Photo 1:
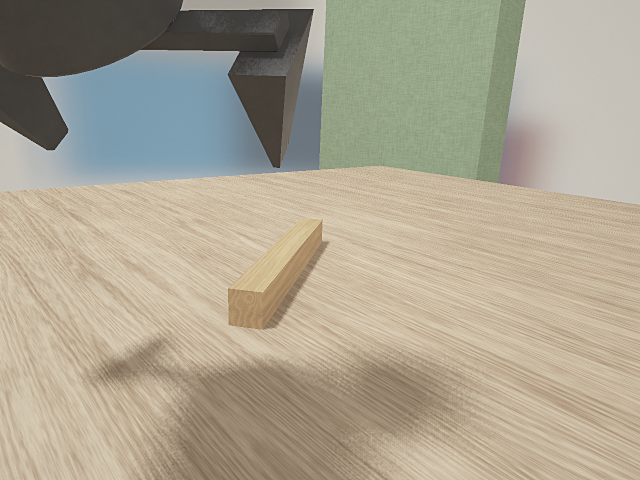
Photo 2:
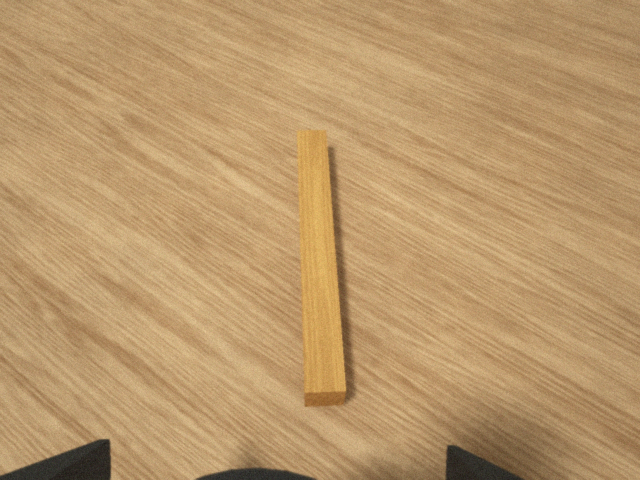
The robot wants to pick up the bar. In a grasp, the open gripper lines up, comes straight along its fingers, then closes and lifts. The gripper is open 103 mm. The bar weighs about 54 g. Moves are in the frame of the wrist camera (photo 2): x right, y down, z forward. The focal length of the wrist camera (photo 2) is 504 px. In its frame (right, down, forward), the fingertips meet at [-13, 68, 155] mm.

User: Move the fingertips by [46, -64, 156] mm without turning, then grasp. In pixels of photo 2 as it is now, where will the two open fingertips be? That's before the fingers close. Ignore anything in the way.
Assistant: [290, 246] and [456, 249]

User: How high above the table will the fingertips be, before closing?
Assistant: 14 mm

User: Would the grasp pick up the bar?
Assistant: Yes.
